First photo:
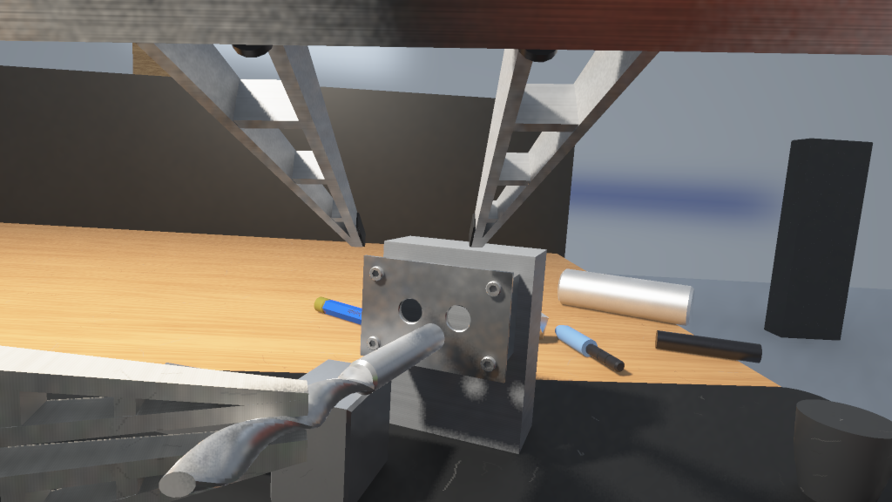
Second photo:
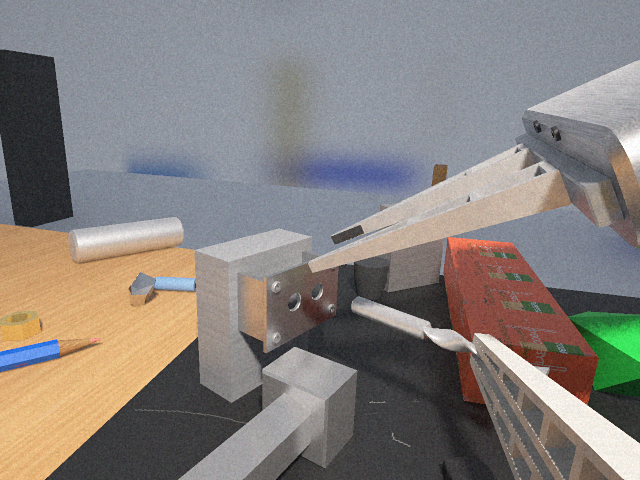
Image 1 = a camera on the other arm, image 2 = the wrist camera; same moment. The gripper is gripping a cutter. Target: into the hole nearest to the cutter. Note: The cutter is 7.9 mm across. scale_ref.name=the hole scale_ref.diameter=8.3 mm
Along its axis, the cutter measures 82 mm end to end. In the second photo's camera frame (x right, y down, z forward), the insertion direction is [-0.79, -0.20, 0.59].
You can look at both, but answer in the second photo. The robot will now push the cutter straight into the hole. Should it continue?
No. Tilt the cutter's back end 3° away from the camera, pivoting on its leading end. Then guide it straight in.
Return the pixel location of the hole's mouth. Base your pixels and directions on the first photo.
(458, 318)
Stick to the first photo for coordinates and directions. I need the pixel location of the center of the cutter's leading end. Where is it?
(433, 336)
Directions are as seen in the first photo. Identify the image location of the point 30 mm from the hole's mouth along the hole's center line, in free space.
(421, 344)
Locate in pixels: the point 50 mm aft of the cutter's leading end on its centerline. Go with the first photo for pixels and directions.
(322, 400)
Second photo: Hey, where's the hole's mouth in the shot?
(317, 291)
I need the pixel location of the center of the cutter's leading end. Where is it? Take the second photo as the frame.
(355, 304)
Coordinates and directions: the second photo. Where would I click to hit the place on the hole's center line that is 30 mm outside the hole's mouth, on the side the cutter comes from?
(369, 309)
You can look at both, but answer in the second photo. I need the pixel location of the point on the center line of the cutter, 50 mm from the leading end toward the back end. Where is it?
(457, 342)
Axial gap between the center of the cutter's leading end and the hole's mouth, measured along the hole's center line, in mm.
22.2 mm
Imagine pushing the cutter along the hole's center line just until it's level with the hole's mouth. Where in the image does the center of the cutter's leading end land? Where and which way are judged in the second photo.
(317, 291)
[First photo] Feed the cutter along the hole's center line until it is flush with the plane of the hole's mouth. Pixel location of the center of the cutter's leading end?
(458, 318)
